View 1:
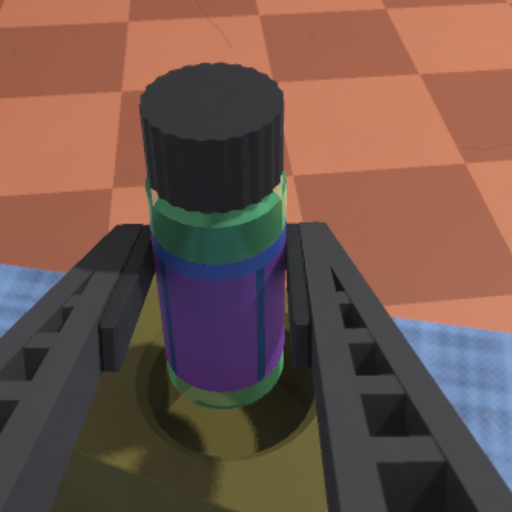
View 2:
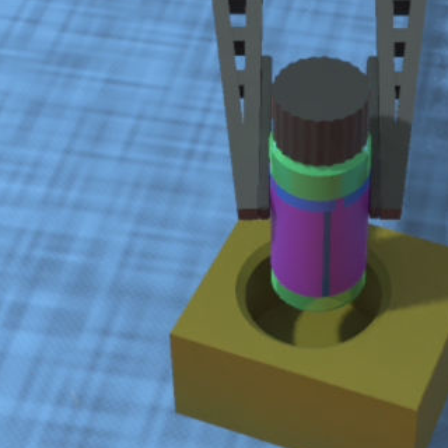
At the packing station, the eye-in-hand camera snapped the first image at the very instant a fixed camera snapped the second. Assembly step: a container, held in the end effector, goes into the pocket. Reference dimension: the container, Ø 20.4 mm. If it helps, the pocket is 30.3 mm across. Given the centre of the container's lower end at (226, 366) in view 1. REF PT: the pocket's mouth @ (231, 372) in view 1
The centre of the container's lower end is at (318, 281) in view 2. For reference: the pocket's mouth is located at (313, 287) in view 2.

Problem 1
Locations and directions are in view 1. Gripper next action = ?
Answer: It's lined up and straight, so push it straight in.
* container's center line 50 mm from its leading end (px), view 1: (214, 137)
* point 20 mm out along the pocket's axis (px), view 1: (227, 295)
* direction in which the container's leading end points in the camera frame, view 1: [-0.01, 0.81, 0.59]
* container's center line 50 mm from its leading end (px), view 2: (320, 112)
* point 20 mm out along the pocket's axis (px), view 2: (314, 224)
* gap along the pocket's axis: 1.9 mm
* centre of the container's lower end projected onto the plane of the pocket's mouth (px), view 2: (318, 287)
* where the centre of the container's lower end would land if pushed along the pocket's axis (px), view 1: (226, 372)
